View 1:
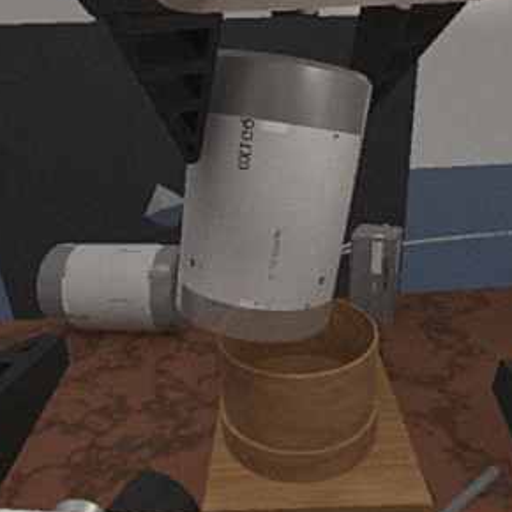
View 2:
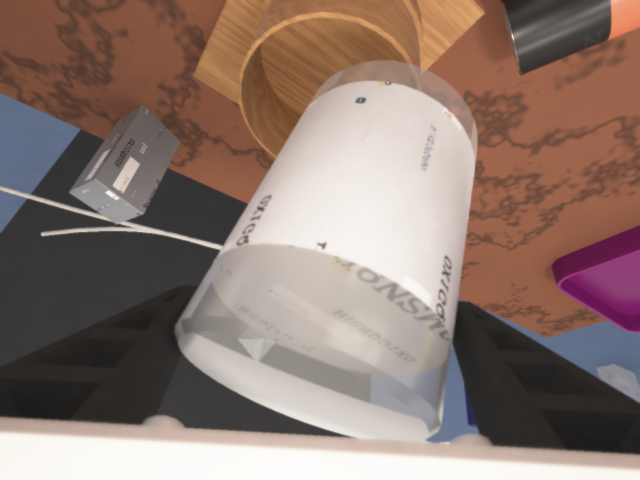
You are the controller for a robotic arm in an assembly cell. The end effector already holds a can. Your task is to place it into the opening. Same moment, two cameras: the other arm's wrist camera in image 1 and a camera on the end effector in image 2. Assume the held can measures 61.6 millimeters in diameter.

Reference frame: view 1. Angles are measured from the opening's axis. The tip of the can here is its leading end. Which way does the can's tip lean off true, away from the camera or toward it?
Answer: Toward

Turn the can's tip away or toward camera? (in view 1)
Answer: away

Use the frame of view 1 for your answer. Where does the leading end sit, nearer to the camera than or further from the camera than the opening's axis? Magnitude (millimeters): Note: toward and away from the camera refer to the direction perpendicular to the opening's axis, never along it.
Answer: Nearer, 14 mm

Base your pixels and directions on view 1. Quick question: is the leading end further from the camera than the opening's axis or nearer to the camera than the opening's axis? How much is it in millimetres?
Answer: Nearer, 14 mm

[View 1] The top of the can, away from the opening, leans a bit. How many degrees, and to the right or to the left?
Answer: 10° to the right

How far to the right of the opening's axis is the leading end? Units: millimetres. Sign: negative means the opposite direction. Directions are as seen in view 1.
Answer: -19

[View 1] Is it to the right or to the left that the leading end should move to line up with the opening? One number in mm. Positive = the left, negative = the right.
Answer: -19
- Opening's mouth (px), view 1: [297, 328]
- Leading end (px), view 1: [252, 312]
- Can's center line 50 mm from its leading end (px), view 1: [268, 190]
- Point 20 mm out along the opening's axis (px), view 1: [296, 289]
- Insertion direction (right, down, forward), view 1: [0.03, 0.91, 0.42]
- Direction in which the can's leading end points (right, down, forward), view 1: [-0.14, 0.94, 0.31]
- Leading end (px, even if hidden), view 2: [387, 141]
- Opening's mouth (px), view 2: [328, 111]
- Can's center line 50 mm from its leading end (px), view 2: [349, 247]
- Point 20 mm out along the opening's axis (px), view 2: [322, 144]
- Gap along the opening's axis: 17 mm
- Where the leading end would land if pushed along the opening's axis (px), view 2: [388, 113]
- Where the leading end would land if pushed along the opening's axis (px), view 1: [254, 347]
